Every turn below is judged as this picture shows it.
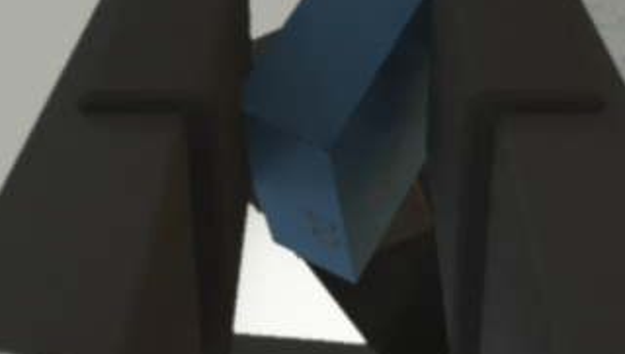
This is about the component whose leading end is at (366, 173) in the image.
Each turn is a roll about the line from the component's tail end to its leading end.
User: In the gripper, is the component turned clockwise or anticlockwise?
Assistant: Clockwise
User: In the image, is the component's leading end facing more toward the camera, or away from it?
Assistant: Away
